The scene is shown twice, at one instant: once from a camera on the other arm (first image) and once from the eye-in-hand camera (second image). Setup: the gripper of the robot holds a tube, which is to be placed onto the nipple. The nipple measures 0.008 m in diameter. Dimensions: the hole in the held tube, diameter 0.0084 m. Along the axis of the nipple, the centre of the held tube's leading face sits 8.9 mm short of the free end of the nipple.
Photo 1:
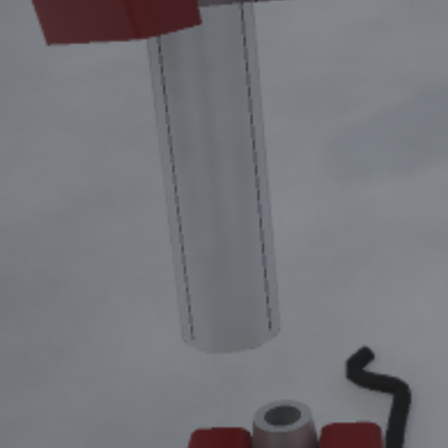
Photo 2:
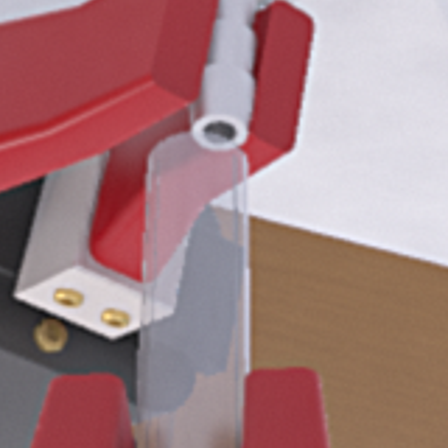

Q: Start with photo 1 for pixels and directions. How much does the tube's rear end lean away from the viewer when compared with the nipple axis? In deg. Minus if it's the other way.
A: +0.9

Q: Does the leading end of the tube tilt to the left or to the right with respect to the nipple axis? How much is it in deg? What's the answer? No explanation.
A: Left, 1.0 degrees

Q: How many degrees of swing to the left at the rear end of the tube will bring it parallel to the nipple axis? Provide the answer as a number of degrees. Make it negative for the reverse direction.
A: +1.0

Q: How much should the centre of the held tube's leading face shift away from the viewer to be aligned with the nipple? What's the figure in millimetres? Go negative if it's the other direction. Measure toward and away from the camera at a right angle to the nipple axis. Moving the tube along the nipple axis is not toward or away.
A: -3.7

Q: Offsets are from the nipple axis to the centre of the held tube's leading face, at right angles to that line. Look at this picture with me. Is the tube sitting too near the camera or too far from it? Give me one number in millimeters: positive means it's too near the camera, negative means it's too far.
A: -3.7 mm
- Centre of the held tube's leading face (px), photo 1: [231, 330]
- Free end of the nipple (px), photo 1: [282, 415]
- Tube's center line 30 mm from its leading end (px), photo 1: [203, 55]
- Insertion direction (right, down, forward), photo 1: [0.07, 0.92, 0.39]
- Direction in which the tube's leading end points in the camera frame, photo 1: [0.05, 0.93, 0.37]
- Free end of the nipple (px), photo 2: [219, 132]
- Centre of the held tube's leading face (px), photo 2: [197, 162]
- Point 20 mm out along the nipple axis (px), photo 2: [214, 278]
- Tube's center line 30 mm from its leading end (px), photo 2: [193, 410]
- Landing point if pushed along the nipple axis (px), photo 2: [200, 100]
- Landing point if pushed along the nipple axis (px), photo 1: [240, 402]

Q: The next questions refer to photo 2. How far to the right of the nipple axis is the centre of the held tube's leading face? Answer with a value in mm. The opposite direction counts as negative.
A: -2.3

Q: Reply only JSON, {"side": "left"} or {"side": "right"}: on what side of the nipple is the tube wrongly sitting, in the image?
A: {"side": "left"}
